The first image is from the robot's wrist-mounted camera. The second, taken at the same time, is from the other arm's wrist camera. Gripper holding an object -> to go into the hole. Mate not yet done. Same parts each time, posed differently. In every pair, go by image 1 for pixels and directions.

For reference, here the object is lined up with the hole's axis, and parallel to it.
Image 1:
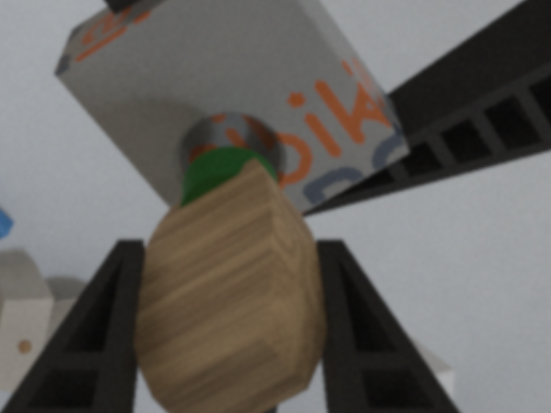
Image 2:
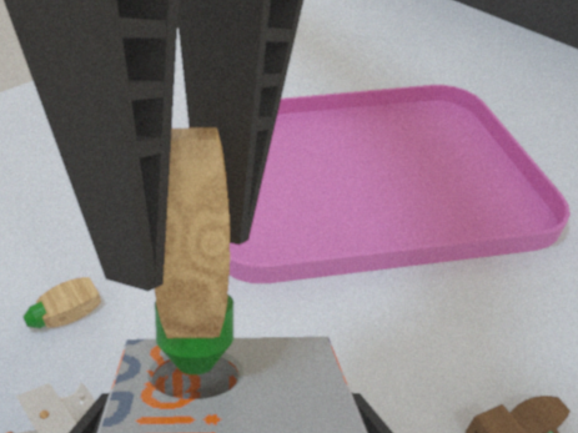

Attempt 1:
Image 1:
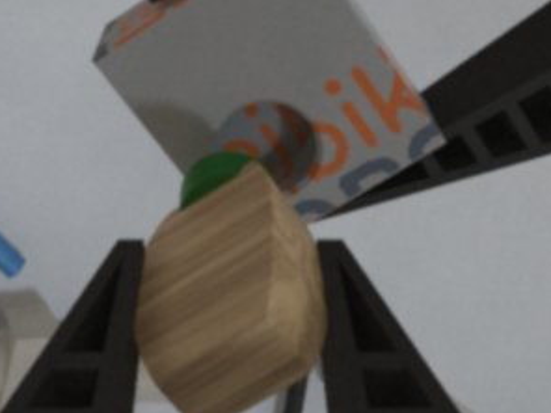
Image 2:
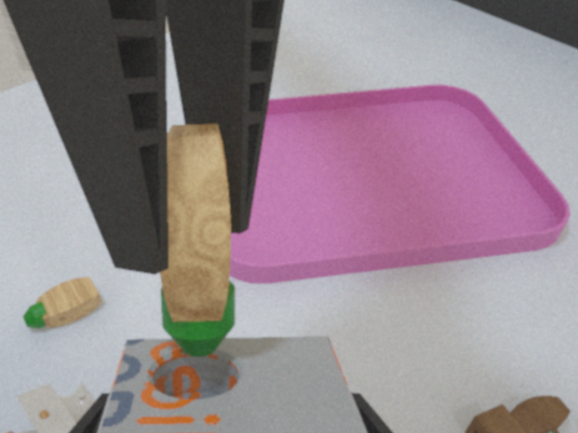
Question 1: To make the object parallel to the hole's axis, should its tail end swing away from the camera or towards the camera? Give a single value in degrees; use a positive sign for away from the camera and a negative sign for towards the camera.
0

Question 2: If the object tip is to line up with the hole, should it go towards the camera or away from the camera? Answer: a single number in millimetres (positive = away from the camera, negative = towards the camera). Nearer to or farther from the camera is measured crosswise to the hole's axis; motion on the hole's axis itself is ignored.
-3

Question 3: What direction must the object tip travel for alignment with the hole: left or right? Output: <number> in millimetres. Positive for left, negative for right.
-6
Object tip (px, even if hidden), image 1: (227, 174)
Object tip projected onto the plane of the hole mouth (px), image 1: (227, 171)

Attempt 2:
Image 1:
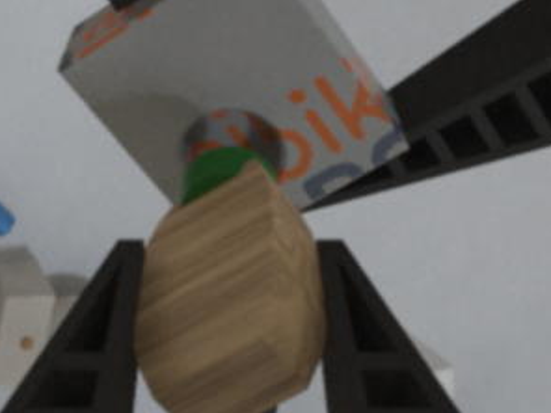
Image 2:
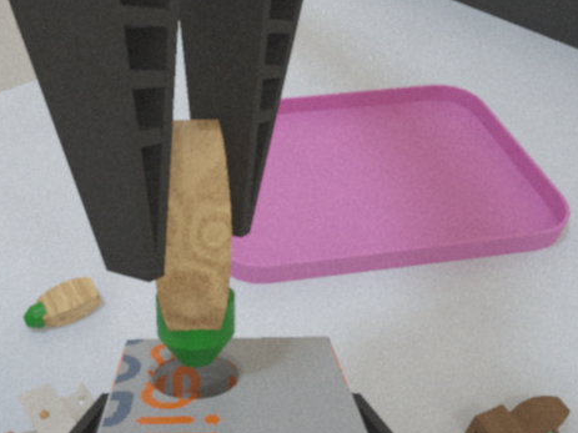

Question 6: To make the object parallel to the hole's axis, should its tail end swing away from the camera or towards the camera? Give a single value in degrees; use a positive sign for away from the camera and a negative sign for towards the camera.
0

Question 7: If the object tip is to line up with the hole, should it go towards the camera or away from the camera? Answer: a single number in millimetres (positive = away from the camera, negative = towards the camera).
0

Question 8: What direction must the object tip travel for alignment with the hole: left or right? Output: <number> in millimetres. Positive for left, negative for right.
0
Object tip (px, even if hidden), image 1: (230, 165)
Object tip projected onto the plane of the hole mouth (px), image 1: (230, 155)
